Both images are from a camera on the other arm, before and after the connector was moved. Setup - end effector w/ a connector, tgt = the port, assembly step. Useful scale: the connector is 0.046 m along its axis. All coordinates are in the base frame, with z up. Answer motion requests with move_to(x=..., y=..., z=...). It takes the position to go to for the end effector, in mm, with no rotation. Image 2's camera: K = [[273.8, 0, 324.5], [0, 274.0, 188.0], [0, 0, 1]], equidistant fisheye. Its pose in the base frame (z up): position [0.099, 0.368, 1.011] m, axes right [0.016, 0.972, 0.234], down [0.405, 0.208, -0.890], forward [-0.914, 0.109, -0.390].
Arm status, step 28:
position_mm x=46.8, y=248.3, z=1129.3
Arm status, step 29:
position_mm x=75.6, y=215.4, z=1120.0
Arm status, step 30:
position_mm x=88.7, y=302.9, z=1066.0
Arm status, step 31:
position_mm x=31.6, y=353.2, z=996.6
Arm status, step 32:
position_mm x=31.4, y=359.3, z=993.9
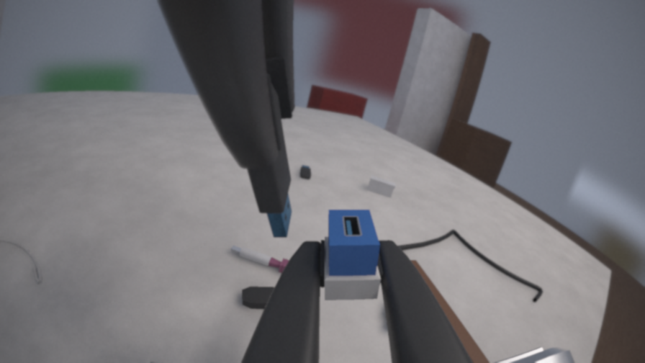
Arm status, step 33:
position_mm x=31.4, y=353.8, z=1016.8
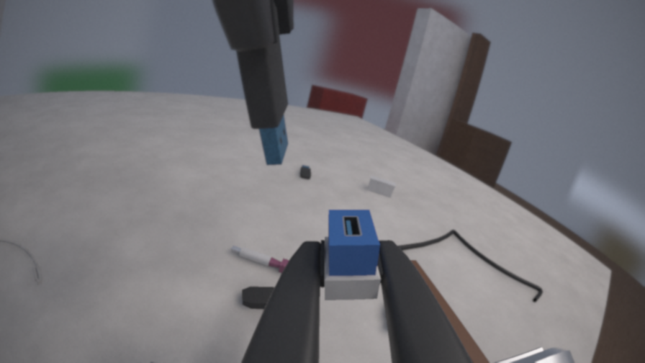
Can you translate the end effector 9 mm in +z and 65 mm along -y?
move_to(x=31.4, y=288.8, z=1025.8)
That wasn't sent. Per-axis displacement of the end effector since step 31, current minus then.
x=-0.2, y=0.6, z=20.2
